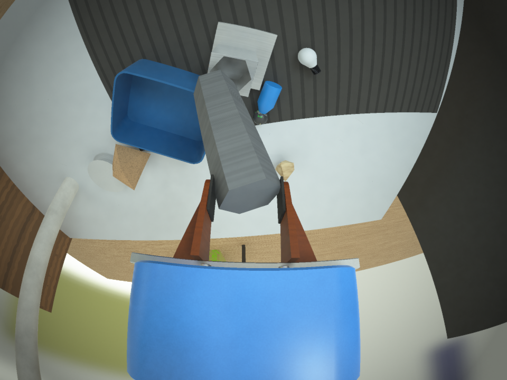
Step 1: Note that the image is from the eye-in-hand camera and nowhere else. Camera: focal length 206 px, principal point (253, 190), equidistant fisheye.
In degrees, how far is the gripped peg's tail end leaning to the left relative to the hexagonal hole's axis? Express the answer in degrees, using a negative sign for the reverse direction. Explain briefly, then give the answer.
Leading end at (213, 87)
50 mm back along its center line: (224, 119)
If it were straight, that would be at (205, 110)
The difference has a component of 20.0 px to the right
At about 1.29 px/mm, that's 20.0 / 1.29 = 15.5 mm
Its tail end leans asin(15.5 / 50) = 18° that way, so its leading end points to the left
Answer: -18
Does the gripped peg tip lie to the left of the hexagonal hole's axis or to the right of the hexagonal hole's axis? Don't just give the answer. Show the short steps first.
Leading end at (213, 87), hexagonal hole at (230, 75)
Gap along the axis ≈ 17.9 mm
Pushed straight in, it lands at (215, 81)
Its miss has a component of 12.5 px to the left
Scale that way ≈ 0.97 px/mm
Offset = 12.5 / 0.97 = 12.9 mm
Answer: Left
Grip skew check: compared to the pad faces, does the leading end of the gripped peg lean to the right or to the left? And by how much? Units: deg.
Left, 18 deg
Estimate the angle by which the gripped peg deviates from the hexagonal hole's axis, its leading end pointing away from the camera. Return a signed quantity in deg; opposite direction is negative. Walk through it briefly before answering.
Leading end at (213, 87)
50 mm back along its center line: (224, 119)
If it were straight, that would be at (205, 110)
The difference has a component of 6.2 px further from the camera
At about 1.13 px/mm, that's 6.2 / 1.13 = 5.5 mm
Its tail end leans asin(5.5 / 50) = 6° that way, so its leading end points nearer to the camera
Answer: -6
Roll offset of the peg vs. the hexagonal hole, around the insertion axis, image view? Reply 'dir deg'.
ccw 23
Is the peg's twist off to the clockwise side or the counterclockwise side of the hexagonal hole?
counterclockwise
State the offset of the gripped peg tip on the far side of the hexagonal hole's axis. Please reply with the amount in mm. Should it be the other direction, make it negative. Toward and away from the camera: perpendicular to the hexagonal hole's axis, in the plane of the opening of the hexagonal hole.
11.0
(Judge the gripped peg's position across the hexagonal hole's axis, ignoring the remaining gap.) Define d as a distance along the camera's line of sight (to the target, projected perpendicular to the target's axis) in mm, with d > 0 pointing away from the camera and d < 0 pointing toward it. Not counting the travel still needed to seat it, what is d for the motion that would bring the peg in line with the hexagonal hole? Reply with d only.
-11.0
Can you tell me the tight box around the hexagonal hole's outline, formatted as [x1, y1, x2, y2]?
[210, 56, 250, 92]
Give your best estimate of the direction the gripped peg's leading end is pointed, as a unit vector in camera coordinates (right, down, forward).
[-0.30, -0.84, 0.46]
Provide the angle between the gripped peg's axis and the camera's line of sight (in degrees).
32 deg
